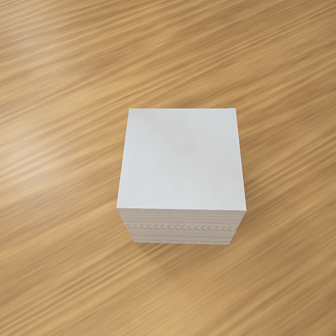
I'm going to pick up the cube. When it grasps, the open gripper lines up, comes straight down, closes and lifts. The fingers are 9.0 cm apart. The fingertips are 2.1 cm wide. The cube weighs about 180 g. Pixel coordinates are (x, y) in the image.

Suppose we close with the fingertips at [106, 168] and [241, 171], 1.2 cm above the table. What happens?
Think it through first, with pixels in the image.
Way in: clear.
The fingers overlap it by 4.7 cm from their tips.
Width at the pads: 5.9 cm
Once gripped, the pads press on it head-on.
Weight: about 180 g
Center of mass: [181, 179], 1.6 cm horizontally from the middle of where it's gripped
The pads can hold that.
Answer: It's held firmly, and lifts cleanly.
